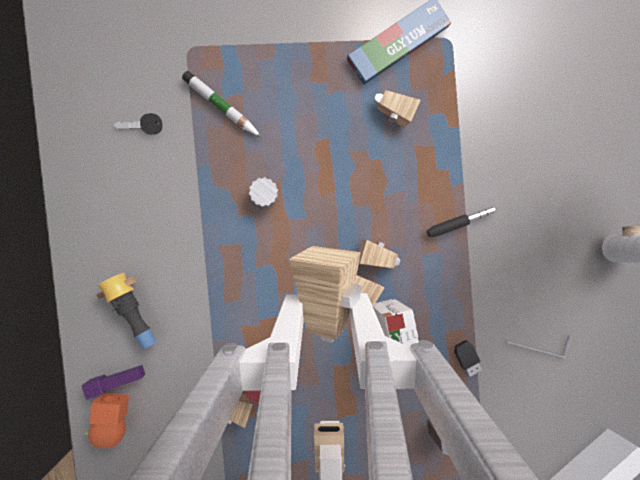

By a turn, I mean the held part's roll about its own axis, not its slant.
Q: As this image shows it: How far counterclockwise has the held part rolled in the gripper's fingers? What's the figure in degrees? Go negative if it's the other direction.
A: -27
